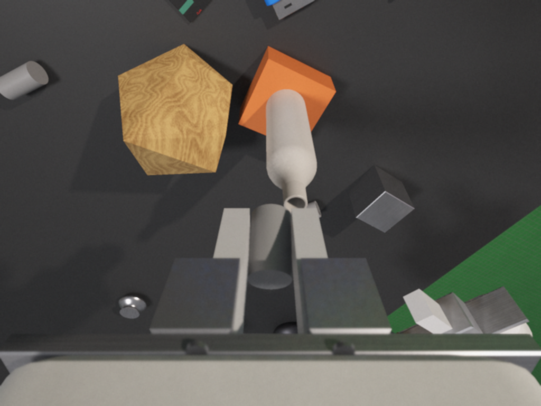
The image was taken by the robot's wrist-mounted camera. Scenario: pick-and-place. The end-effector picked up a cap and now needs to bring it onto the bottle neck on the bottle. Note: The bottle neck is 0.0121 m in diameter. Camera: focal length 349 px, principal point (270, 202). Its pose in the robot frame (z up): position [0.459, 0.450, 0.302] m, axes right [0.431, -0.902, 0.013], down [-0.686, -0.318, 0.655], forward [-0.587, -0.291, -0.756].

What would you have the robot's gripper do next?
Swing the cap's back end 3 deg right and 11 deg toward the camera, pivoting on its leading end. Shift the cap 12 mm right and 12 mm away from the camera. Then push it straight on.
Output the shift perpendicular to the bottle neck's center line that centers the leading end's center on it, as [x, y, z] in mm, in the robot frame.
[-4.9, -16.2, 0.0]
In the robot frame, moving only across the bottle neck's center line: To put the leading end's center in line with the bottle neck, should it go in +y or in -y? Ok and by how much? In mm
-y, 16 mm
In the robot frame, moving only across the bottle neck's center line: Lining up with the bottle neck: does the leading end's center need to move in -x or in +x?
-x
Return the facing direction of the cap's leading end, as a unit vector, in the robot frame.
[0.20, 0.05, -0.98]
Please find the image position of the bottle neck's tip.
(295, 204)
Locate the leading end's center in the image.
(271, 215)
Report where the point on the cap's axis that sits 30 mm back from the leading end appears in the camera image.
(269, 279)
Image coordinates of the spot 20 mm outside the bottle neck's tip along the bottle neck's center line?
(298, 233)
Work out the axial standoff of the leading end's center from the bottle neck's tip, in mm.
20 mm
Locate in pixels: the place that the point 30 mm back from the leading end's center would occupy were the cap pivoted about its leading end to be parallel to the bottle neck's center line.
(272, 270)
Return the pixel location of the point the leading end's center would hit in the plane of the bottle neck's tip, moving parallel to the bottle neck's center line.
(270, 187)
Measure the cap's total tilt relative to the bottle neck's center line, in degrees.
12 deg
